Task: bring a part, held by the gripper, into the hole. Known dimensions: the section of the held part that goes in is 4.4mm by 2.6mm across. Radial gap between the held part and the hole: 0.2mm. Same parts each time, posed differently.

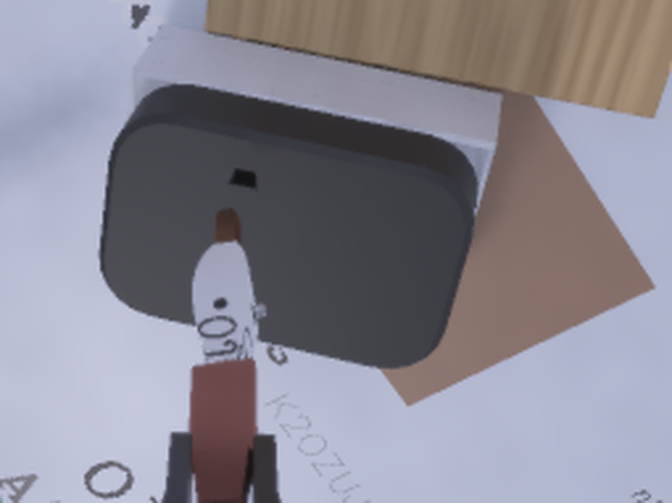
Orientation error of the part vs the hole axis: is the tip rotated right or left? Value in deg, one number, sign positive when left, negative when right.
11

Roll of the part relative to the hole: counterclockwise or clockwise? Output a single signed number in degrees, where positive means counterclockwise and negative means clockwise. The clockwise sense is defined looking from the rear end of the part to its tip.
18
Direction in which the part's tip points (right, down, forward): [0.05, -0.63, 0.77]

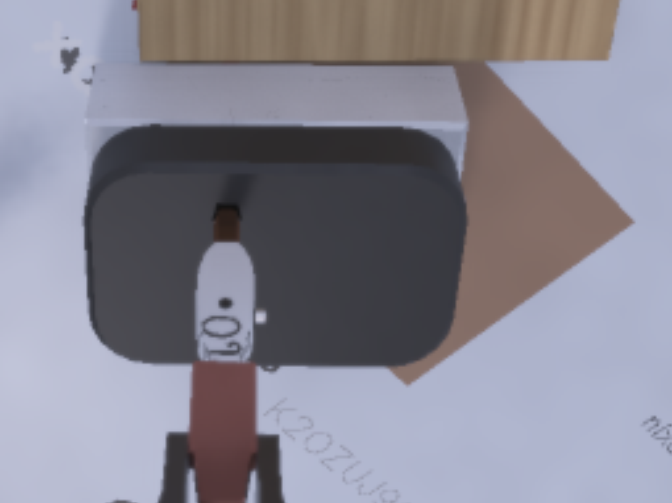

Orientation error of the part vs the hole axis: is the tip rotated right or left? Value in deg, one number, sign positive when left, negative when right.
0

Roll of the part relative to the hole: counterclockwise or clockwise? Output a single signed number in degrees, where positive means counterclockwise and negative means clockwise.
0

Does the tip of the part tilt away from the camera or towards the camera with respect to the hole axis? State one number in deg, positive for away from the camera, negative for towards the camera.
0
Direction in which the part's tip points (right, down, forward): [0.05, -0.63, 0.77]

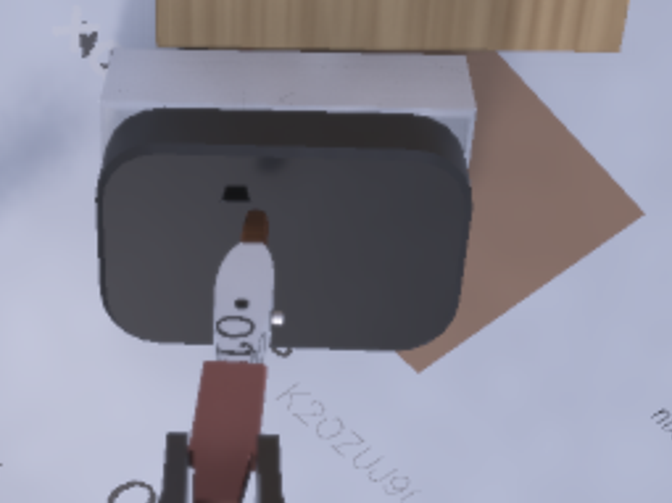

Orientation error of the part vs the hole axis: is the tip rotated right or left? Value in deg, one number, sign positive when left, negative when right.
-2

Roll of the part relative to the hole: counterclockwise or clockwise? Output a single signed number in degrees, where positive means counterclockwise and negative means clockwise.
0

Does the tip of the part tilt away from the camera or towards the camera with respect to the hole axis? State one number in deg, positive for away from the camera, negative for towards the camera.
0
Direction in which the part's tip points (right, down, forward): [0.12, -0.63, 0.77]

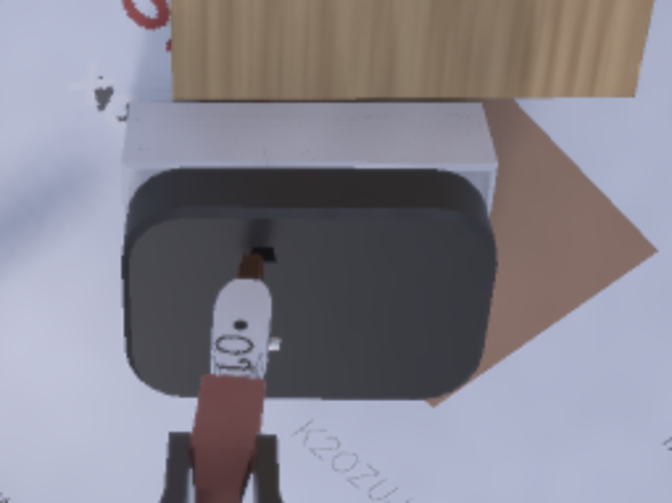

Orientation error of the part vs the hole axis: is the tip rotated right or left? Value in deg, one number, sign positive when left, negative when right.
-4

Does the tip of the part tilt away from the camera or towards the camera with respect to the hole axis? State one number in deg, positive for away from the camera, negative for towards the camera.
9
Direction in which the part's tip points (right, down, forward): [0.12, -0.53, 0.84]

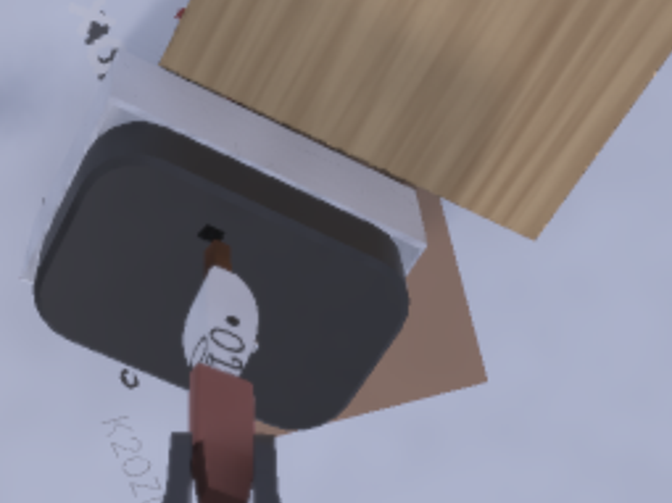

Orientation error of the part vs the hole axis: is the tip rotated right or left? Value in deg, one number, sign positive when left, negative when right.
1

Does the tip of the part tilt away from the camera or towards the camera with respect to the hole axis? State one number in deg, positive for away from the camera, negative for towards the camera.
3
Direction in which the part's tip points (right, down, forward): [0.03, -0.56, 0.83]
